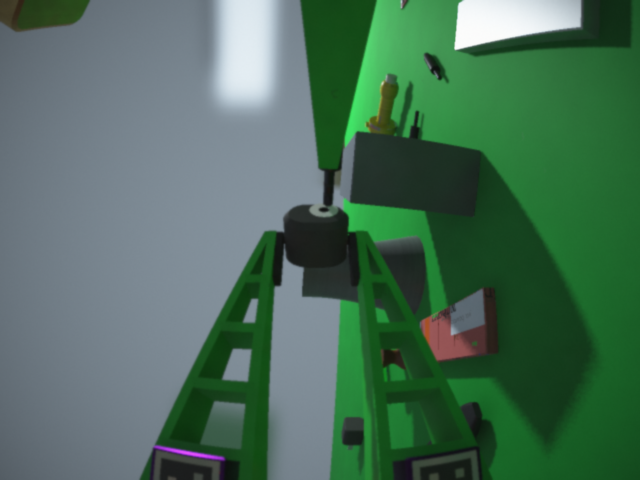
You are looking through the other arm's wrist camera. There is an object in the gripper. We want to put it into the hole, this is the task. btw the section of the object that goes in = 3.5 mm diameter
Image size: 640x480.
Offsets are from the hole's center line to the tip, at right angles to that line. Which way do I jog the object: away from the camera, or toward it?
toward

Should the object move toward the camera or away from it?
toward

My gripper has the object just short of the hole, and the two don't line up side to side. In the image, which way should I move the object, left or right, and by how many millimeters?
Left, 1 mm

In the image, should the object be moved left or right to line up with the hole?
Left
